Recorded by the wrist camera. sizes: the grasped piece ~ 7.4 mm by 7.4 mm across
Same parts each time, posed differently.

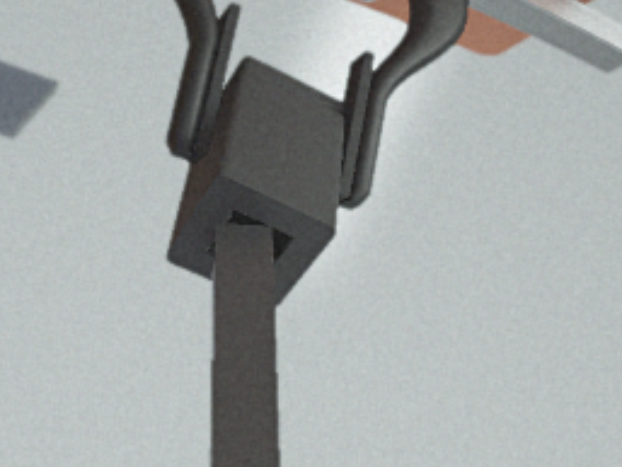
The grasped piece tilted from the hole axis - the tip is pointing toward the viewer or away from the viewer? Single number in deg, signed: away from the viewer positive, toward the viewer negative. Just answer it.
-3

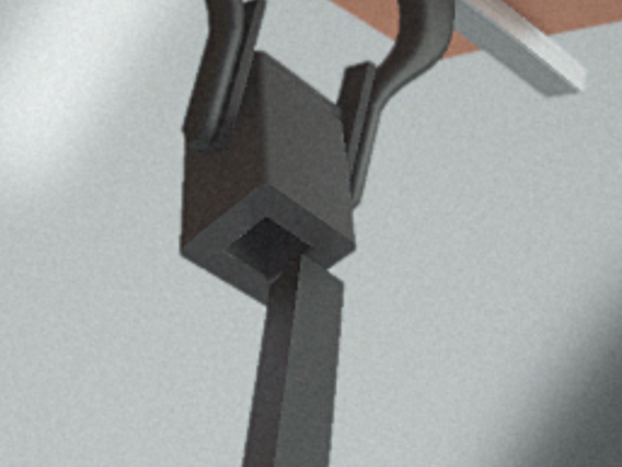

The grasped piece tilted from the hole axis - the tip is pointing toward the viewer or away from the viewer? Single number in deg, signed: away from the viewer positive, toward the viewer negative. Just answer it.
7

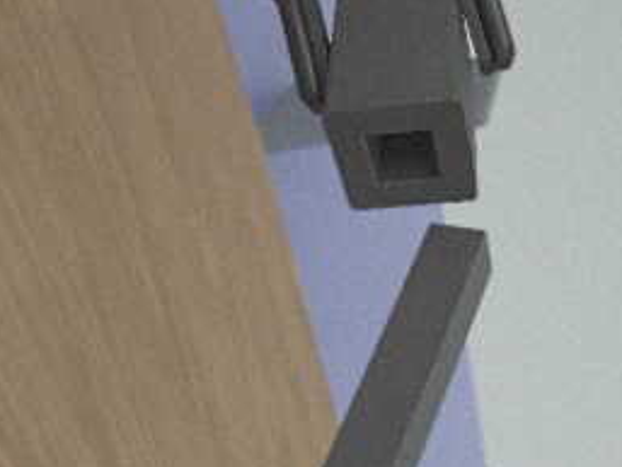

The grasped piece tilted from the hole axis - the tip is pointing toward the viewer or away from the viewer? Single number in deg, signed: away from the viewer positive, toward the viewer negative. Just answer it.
-2

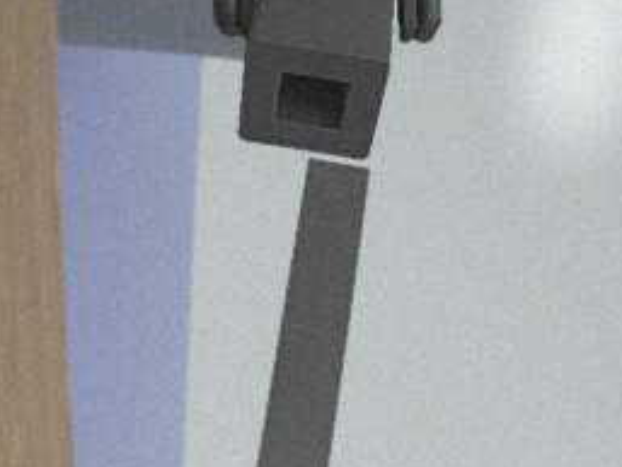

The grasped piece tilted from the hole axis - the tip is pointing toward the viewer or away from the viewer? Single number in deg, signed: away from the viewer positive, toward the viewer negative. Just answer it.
-10

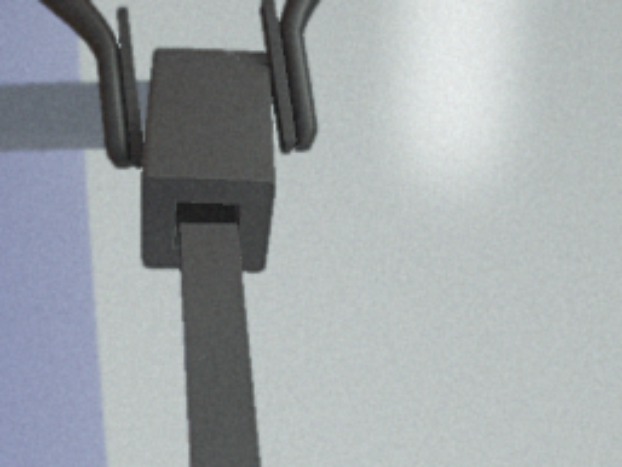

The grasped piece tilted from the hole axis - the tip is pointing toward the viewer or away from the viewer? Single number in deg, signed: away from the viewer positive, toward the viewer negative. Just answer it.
0

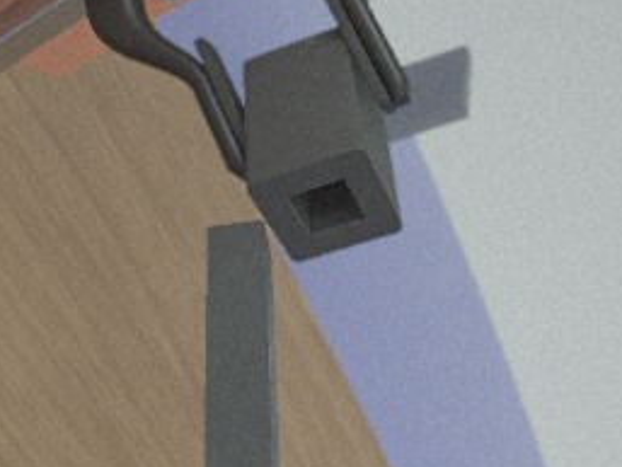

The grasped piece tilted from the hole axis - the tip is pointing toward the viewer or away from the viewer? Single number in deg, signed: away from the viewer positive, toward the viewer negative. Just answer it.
0

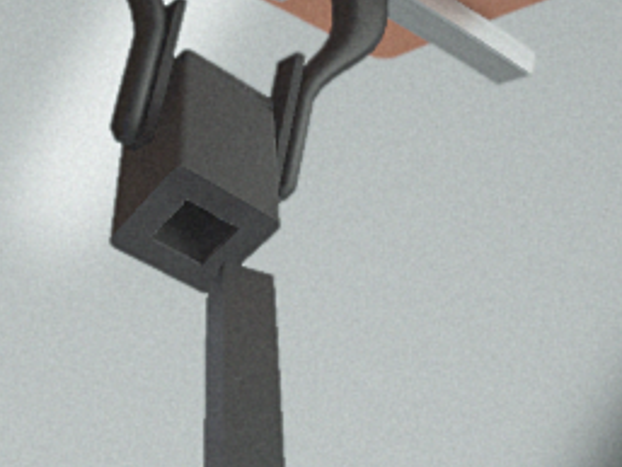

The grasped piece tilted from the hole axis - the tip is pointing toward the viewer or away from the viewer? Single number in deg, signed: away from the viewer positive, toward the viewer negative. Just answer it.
5

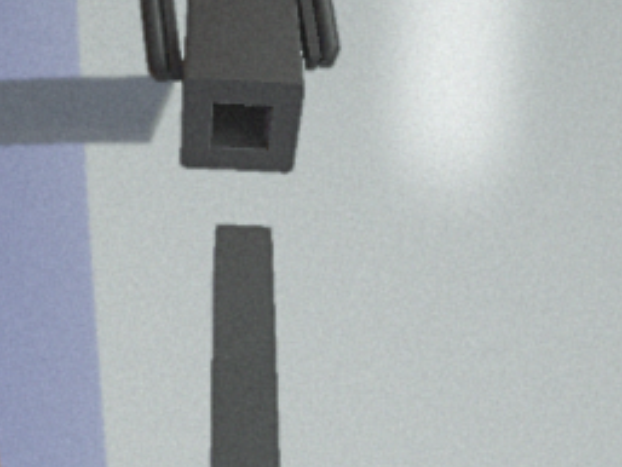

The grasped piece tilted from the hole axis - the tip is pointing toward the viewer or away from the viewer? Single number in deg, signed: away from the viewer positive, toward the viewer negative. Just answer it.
0
